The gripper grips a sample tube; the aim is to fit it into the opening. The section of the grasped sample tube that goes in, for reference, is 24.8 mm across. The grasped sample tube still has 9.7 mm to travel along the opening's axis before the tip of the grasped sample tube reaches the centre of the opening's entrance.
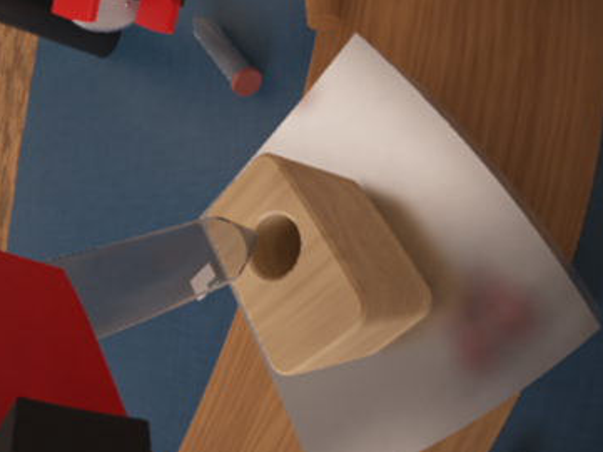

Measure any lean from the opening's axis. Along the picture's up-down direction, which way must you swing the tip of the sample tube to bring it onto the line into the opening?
Downward

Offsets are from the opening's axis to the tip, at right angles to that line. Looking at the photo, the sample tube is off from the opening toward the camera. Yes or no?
No

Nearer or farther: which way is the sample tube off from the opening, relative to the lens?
Farther

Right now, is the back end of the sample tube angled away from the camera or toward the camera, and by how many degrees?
Toward the camera, 7.8 degrees

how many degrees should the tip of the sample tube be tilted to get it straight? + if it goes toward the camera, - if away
+7.8°
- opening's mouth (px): (272, 245)
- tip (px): (252, 237)
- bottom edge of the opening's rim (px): (268, 277)
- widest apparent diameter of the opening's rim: 65 px
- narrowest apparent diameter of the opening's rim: 50 px
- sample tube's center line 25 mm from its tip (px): (213, 252)
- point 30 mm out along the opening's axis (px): (221, 240)
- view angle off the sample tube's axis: 35.8°
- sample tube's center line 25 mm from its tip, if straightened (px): (207, 231)
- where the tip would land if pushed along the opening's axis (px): (267, 238)
